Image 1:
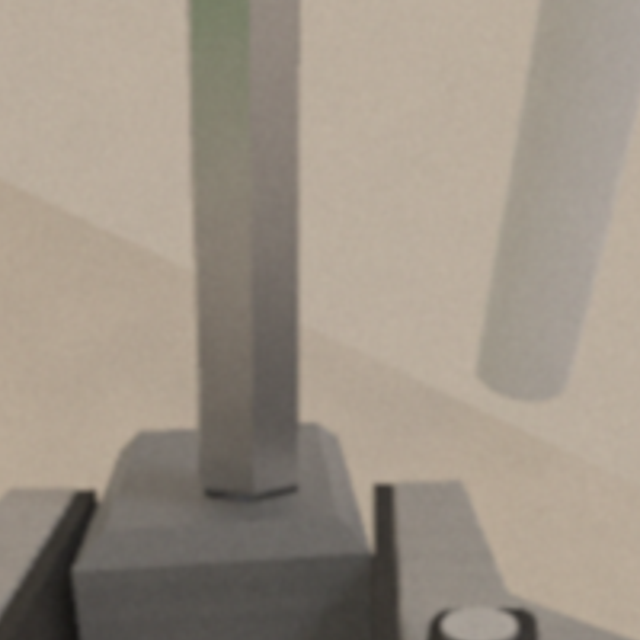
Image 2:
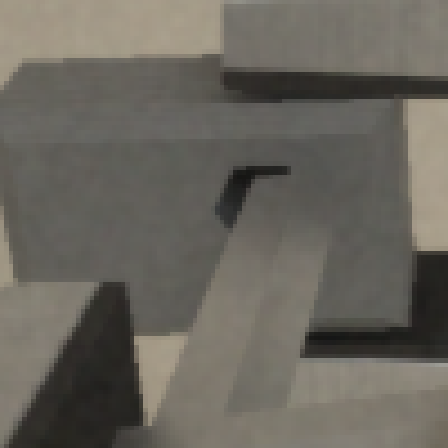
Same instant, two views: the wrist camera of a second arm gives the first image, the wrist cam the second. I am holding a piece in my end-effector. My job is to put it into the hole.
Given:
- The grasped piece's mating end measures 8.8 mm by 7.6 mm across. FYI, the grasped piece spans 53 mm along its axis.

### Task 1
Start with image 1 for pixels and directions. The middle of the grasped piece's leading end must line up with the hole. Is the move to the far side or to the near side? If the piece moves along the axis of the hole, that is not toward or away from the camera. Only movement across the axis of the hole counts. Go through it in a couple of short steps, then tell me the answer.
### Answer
Image 1: tip at (247, 483), hole at (250, 486)
Image 2: tip at (288, 214), hole at (265, 208)
Let g be the gap along the axis, d the offset away from image 1's camera, and s the offset to the right in image 1
s ≈ -0.2 mm
In image 1 it looks 0.2 mm out along the axis: 0.96 g + 0.29 d = 0.2
In image 2 it looks 2.0 mm across the axis (right is positive): -0.92 d - 0.38 s = 2.0
Solving: g = 0.8 mm, d = -2.1 mm
Answer: Far side
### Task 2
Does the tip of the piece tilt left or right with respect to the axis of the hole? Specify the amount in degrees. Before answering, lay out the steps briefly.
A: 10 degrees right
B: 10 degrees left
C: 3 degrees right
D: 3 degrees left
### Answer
Tip at (247, 483)
30 mm back along its center line: (243, 84)
If it were straight, that would be at (218, 84)
The difference has a component of 25.0 px right
At about 13.97 px/mm, that's 25.0 / 13.97 = 1.8 mm
Its back end leans asin(1.8 / 30) = 3° that way, so its tip points left
Answer: D
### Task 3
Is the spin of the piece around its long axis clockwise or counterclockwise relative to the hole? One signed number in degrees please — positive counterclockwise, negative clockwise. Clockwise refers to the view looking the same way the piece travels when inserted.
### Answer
6
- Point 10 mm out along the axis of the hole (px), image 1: (242, 366)
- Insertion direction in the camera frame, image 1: [0.03, 0.94, 0.35]
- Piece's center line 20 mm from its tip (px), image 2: (257, 305)
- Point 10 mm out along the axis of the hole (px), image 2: (250, 257)
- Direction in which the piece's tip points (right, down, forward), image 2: [-0.01, -0.41, 0.91]
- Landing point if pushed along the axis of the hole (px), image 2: (289, 210)
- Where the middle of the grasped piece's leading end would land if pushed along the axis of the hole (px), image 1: (248, 493)
